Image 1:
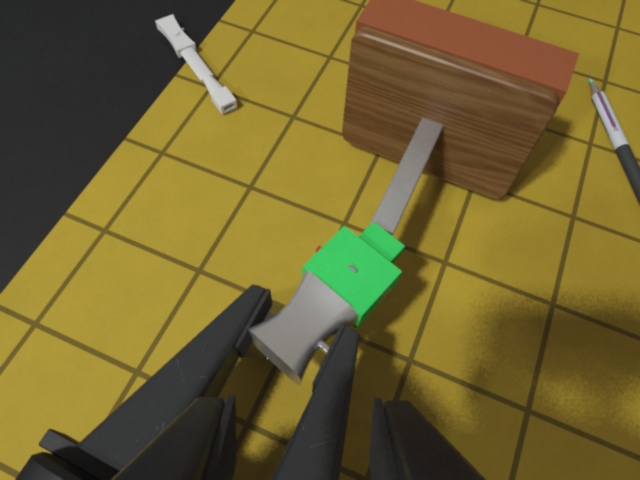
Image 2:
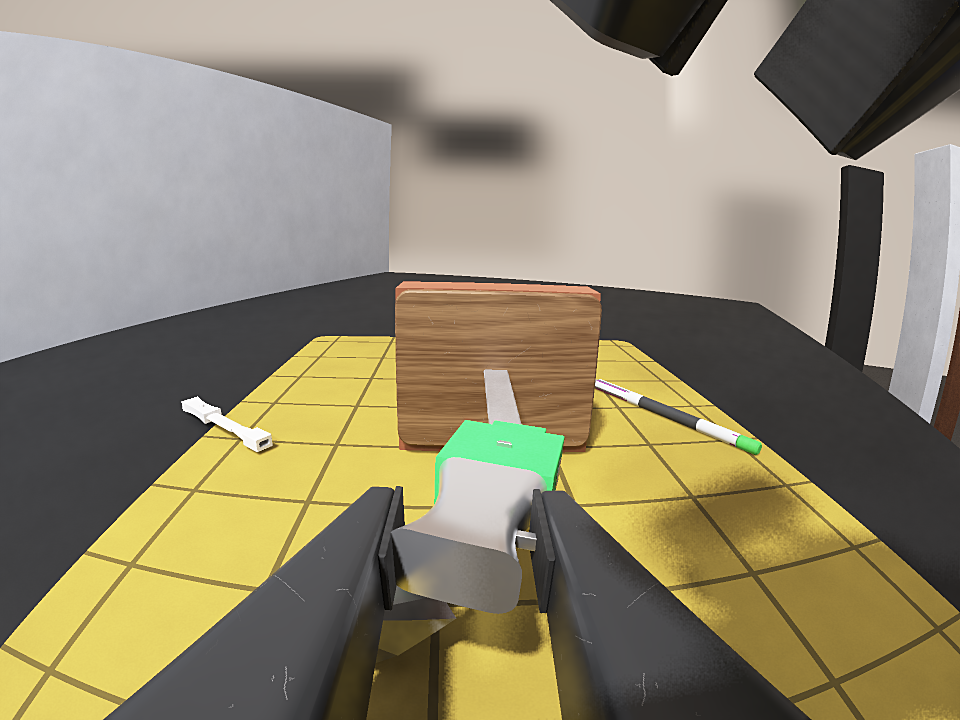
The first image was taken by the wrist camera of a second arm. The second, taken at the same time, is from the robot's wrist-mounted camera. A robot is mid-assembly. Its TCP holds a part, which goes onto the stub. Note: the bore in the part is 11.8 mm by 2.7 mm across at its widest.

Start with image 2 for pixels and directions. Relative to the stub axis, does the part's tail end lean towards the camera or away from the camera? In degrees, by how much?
4° towards

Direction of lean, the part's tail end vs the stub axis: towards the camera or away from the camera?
Towards

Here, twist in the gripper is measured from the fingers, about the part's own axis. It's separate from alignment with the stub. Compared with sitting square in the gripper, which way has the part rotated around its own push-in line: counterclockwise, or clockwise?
It has rotated clockwise, by 2 degrees.

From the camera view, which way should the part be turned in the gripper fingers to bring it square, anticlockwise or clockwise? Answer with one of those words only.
anticlockwise

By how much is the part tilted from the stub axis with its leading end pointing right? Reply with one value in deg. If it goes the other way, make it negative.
16

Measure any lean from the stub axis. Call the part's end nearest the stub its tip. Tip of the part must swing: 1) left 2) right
1

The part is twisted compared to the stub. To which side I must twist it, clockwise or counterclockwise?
Counterclockwise

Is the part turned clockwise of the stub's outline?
Yes.

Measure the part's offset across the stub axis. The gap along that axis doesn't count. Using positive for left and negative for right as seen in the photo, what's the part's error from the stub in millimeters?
-3.8 mm

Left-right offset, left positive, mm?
-3.8 mm

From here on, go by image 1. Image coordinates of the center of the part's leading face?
(387,237)

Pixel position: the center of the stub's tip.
(381,229)

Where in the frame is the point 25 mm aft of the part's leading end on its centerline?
(349,277)

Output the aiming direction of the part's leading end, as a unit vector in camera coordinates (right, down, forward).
[0.66, -0.64, 0.38]

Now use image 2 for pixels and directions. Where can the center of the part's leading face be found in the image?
(519,435)

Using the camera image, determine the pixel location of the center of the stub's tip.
(506,432)

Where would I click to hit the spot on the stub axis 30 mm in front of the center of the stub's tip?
(514,478)

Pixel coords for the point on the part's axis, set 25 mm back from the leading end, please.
(501,471)

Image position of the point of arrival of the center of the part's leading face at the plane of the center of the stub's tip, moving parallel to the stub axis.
(518,431)

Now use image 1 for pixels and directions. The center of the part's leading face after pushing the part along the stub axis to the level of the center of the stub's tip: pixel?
(389,232)

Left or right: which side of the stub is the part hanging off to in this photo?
right

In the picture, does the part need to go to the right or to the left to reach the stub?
It needs to go to the left.
